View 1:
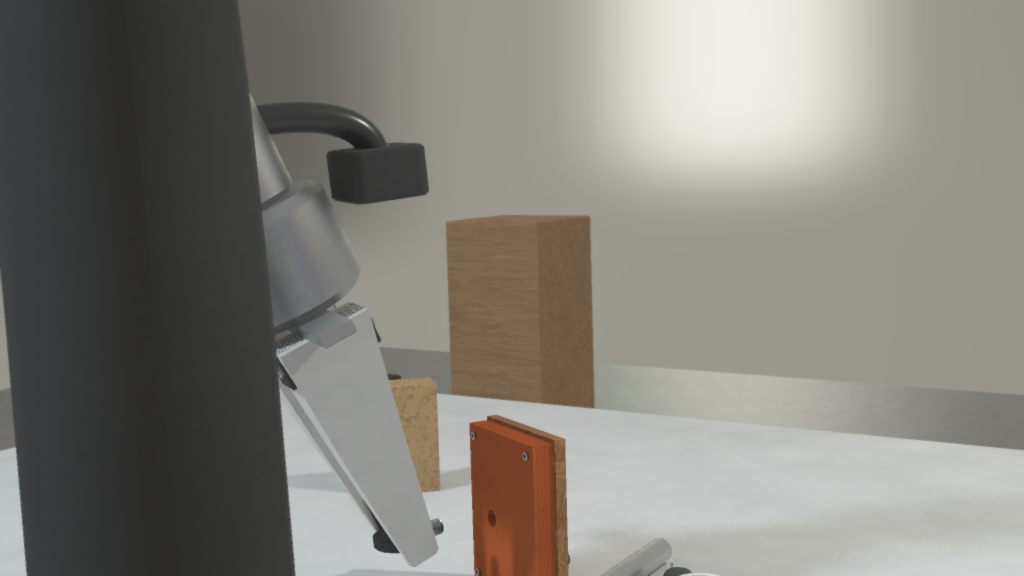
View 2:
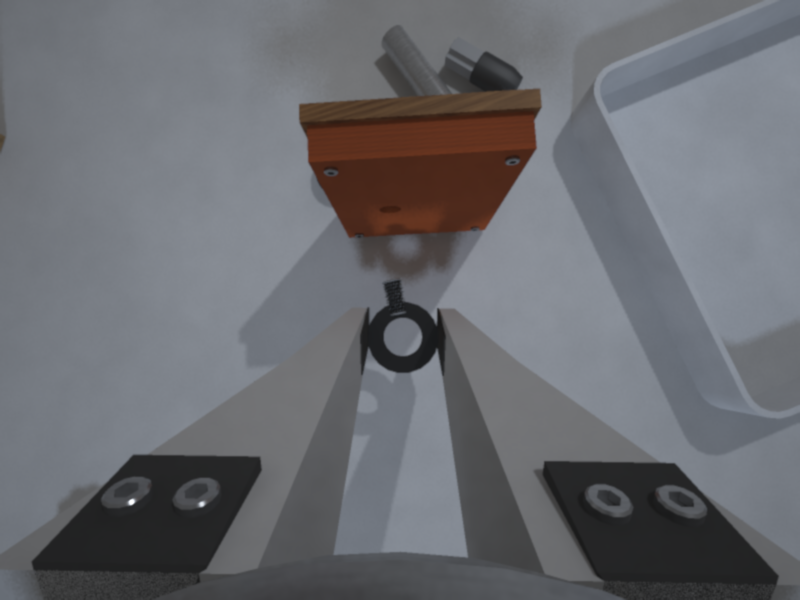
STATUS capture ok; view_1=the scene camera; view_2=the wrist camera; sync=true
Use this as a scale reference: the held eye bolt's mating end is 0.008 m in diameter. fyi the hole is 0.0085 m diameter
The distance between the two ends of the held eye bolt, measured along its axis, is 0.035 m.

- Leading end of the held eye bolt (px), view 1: (439, 525)
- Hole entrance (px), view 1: (491, 518)
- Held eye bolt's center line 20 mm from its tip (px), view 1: (404, 537)
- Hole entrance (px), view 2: (390, 209)
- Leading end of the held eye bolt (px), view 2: (391, 280)
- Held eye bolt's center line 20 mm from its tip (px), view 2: (401, 332)
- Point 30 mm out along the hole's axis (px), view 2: (394, 286)
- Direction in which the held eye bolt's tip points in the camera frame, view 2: [-0.19, -0.98, 0.02]
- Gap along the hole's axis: 27.9 mm
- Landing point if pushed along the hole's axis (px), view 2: (388, 209)
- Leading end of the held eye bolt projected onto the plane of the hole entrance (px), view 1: (491, 516)
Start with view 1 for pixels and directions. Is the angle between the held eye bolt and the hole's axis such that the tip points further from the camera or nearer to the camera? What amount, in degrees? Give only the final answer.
6 degrees further
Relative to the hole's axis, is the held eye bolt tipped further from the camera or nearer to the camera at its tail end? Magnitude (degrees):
6 degrees nearer
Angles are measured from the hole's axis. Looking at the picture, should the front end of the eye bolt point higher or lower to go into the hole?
lower
